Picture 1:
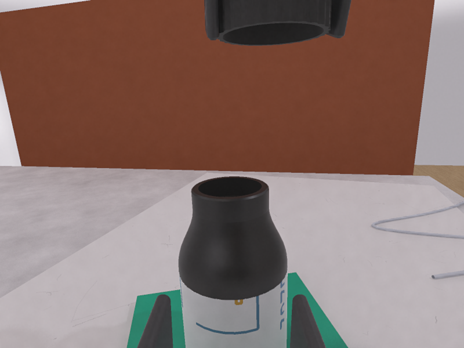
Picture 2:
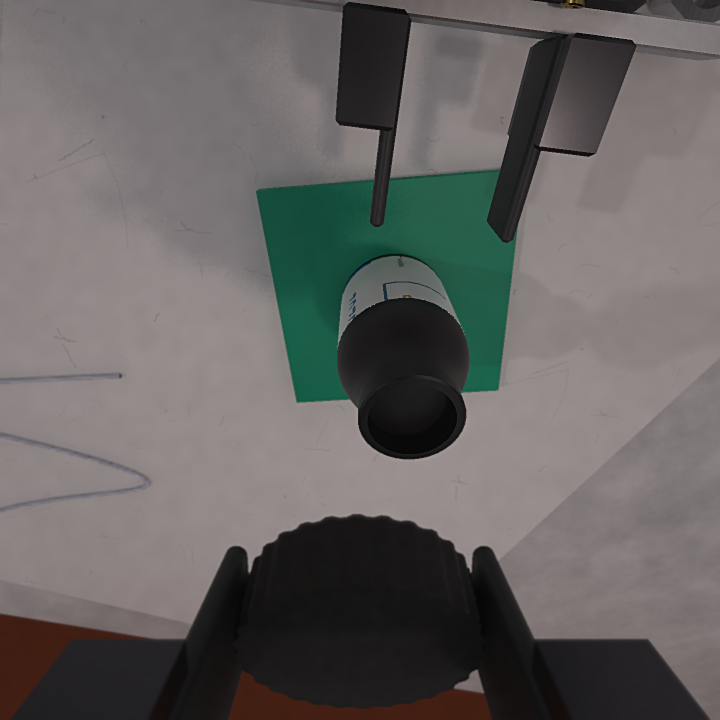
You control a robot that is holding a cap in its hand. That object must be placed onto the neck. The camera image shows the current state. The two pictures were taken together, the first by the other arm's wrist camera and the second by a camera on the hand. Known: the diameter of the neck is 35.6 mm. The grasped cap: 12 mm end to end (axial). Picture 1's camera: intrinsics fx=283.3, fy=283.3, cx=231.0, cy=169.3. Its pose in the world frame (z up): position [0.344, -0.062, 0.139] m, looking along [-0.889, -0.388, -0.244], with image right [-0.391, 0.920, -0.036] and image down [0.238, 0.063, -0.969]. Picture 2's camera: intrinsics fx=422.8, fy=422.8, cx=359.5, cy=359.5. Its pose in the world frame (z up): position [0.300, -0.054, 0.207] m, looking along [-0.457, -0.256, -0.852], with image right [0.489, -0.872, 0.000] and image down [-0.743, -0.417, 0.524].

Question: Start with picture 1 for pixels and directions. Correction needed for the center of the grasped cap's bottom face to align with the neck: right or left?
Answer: Left
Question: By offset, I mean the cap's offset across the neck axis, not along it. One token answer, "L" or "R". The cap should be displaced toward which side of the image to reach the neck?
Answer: L
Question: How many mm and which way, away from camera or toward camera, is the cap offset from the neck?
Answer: 8.0 mm toward the camera.
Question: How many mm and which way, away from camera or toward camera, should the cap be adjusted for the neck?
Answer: 8.0 mm away from the camera.
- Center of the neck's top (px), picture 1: (229,186)
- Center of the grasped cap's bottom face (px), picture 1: (271,35)
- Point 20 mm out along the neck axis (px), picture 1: (228,143)
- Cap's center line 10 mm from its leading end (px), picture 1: (271,6)
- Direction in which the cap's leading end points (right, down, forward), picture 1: [0.04, 0.97, 0.24]
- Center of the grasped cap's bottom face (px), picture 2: (360,586)
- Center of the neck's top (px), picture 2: (412,421)
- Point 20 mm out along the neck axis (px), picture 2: (419,466)
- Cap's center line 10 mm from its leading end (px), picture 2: (360,644)
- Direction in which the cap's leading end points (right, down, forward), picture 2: [0.00, -0.52, 0.85]
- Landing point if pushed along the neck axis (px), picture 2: (360,394)
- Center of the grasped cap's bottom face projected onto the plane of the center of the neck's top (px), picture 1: (272,191)
